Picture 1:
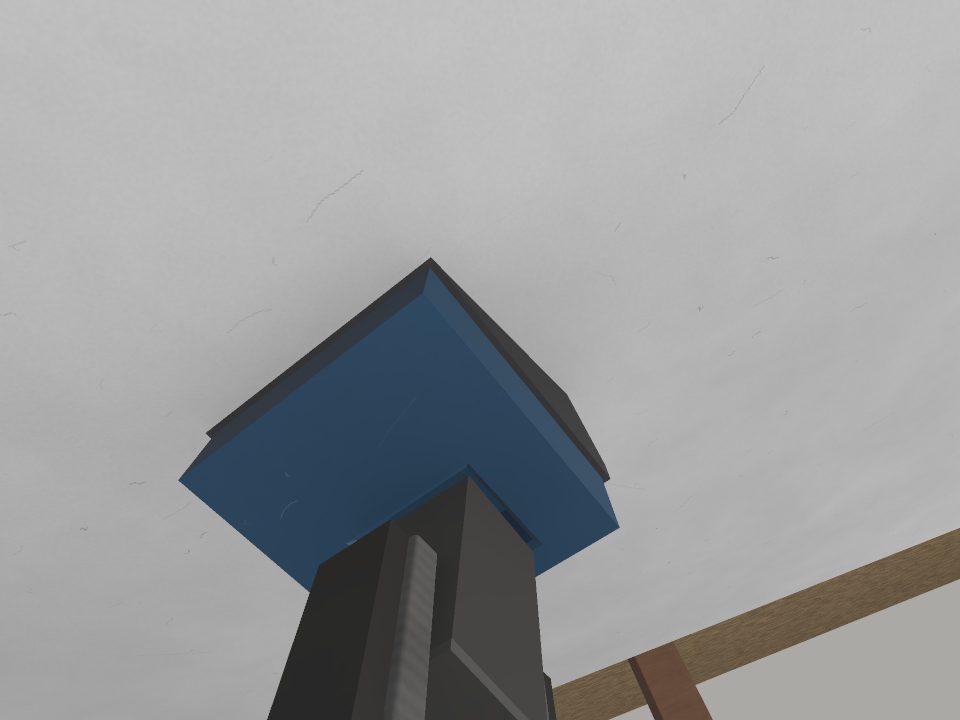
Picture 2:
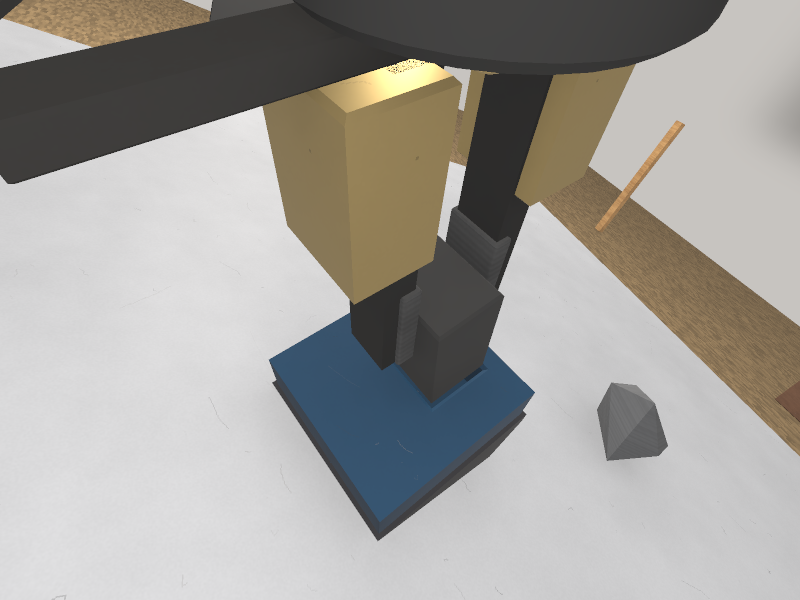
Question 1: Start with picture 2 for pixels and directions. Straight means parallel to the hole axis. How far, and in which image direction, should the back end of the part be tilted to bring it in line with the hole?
3° to the right
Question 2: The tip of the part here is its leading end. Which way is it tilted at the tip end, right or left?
right
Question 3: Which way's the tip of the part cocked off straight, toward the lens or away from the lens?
Away
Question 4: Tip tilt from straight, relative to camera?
4° away from the camera.
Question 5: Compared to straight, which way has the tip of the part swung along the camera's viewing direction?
Away from the camera
